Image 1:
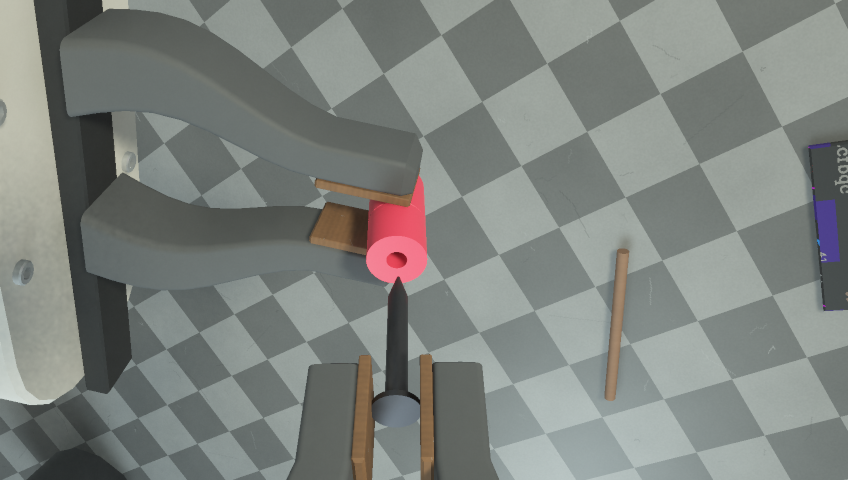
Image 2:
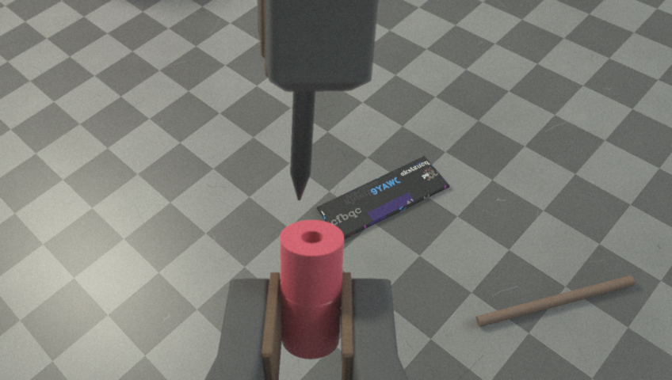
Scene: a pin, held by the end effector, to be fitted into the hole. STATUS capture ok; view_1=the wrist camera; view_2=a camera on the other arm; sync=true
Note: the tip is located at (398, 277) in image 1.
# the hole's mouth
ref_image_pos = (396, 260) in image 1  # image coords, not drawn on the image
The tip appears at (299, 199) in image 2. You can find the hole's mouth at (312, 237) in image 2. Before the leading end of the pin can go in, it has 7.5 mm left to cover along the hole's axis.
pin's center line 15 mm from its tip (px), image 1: (397, 340)
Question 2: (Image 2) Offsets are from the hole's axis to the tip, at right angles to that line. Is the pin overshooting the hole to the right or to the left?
left
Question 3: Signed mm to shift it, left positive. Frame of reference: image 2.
-2 mm
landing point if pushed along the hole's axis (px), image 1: (398, 250)
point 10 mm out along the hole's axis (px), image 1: (396, 296)
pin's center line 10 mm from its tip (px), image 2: (301, 146)
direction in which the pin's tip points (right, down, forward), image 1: [-0.01, -0.64, 0.77]
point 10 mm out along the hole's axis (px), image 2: (312, 187)
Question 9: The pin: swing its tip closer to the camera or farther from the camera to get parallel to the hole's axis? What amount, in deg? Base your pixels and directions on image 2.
0 deg
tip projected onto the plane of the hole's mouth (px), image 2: (299, 236)
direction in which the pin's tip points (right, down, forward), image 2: [-0.07, 0.86, 0.50]
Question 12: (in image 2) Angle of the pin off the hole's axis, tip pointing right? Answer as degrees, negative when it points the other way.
-2
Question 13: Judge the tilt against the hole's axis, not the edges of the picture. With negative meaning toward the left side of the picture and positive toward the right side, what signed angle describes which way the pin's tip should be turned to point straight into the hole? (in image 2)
+2°
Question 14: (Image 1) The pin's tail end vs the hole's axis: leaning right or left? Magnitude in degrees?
1 deg left
